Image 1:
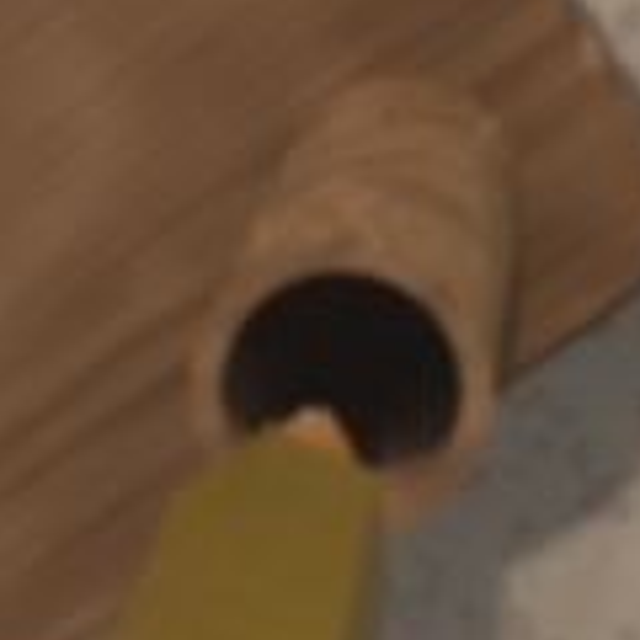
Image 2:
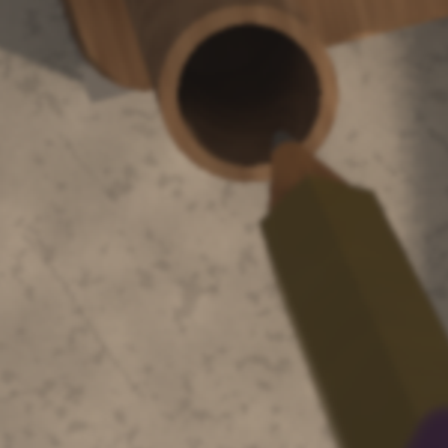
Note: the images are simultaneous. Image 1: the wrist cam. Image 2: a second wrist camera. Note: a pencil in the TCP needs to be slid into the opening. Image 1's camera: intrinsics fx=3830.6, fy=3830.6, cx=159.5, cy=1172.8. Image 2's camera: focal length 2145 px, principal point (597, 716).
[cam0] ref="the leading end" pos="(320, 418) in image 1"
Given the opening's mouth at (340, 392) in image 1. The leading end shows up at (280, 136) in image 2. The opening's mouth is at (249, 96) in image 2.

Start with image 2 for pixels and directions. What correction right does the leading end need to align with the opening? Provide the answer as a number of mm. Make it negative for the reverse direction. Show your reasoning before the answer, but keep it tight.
Leading end at (280, 136), opening at (249, 96)
Gap along the axis ≈ 10.3 mm
Pushed straight in, it lands at (262, 98)
Its miss has a component of 11.1 px right
Scale that way ≈ 11.42 px/mm
Offset = 11.1 / 11.42 = 1.0 mm
=> -1.0
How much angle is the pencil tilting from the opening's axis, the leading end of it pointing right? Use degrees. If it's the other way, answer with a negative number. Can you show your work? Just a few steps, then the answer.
Leading end at (280, 136)
50 mm back along its center line: (392, 392)
If it were straight, that would be at (394, 388)
The difference has a component of 3.0 px left
At about 15.3 px/mm, that's 3.0 / 15.3 = 0.2 mm
Its back end leans asin(0.2 / 50) = 0° that way
=> 0
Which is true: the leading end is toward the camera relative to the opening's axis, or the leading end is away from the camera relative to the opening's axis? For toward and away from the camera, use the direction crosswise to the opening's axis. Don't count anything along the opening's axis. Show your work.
Image 2: leading end at (280, 136), opening at (249, 96)
Image 1: leading end at (320, 418), opening at (340, 392)
Let g be the gap along the axis, d the offset away from image 2's camera, and s the offset to the right in image 2
s ≈ 1.0 mm
In image 2 it looks 3.9 mm out along the axis: 0.33 g + 0.95 d - 0.01 s = 3.9
In image 1 it looks 1.5 mm out along the axis: 0.24 g - 0.85 d - 0.46 s = 1.5
Solving: g = 10.2 mm, d = 0.6 mm
=> Away
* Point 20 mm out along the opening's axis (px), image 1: (310, 490)
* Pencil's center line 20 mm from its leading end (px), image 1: (288, 524)
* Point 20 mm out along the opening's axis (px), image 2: (284, 174)
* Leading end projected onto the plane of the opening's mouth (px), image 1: (336, 371)
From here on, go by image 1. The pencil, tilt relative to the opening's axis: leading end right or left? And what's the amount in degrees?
0 deg
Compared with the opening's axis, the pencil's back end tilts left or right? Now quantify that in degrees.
0 deg
